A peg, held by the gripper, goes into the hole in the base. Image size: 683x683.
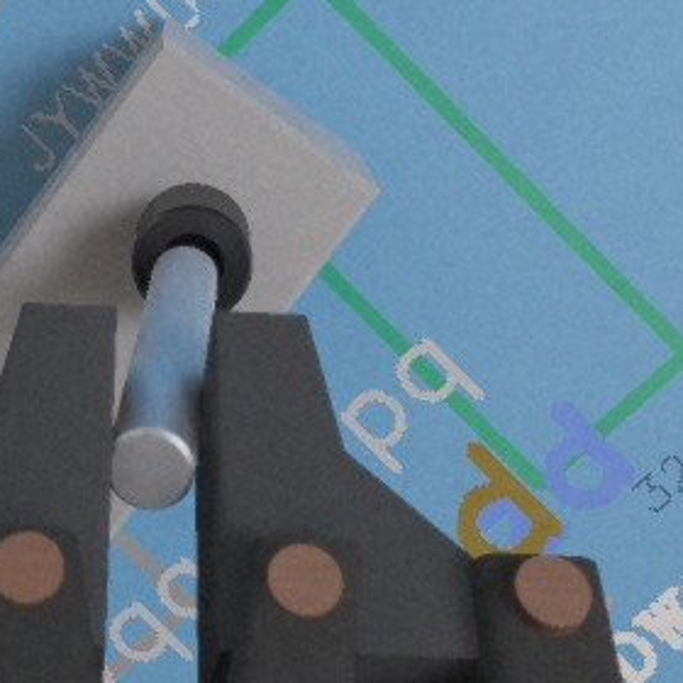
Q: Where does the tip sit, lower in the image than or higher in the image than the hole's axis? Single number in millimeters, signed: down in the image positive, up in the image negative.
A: 0.2

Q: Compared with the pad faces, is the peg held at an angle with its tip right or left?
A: Right

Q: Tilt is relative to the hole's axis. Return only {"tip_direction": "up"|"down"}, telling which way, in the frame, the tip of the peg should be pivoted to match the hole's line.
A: {"tip_direction": "down"}

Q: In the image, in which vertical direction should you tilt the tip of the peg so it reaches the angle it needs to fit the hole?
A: Down

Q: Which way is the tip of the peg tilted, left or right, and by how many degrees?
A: Right, 3 degrees
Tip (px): (185, 276)
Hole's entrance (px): (191, 265)
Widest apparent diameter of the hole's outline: 65 px
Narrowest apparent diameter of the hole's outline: 63 px
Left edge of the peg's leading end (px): (152, 275)
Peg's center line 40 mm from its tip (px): (150, 465)
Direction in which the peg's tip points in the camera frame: [0.12, -0.22, 0.97]
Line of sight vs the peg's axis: 19°
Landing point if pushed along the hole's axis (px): (185, 267)
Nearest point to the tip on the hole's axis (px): (191, 274)
